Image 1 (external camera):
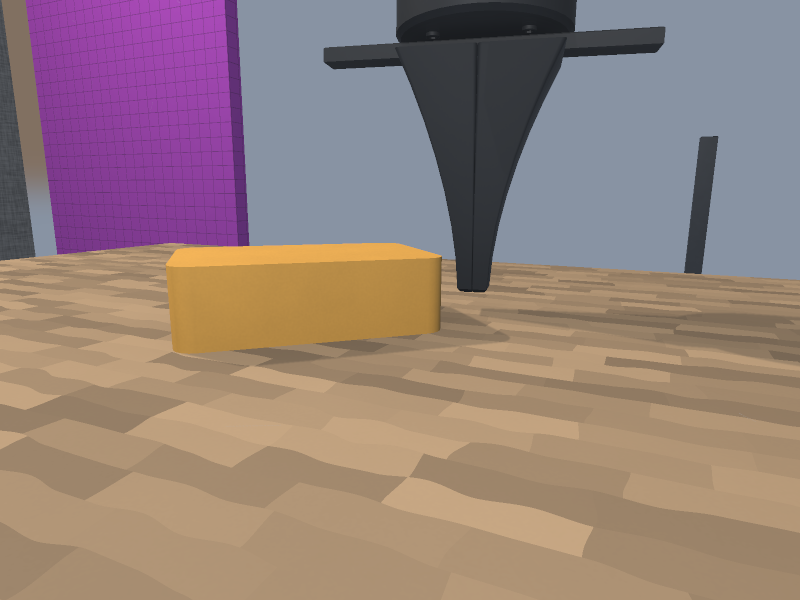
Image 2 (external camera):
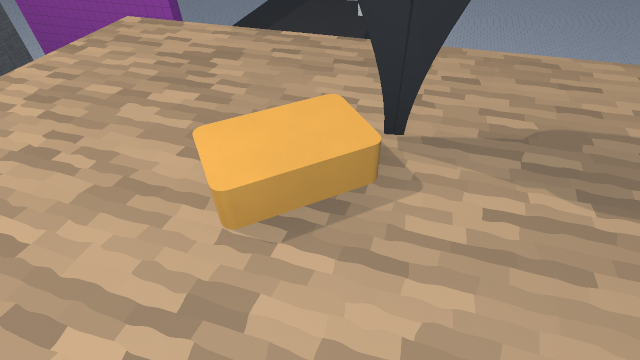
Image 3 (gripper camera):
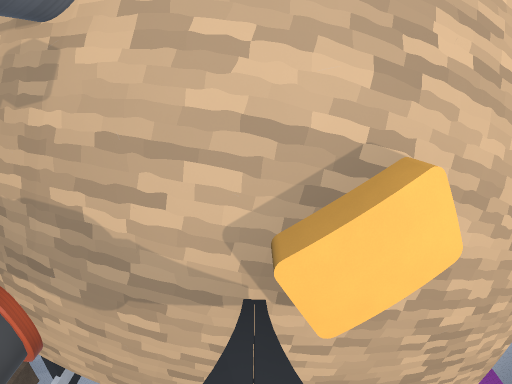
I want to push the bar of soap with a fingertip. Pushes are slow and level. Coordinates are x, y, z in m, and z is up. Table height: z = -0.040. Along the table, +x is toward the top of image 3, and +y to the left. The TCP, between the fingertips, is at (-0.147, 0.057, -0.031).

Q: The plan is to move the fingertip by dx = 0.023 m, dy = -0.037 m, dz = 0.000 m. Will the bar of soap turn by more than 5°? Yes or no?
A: No
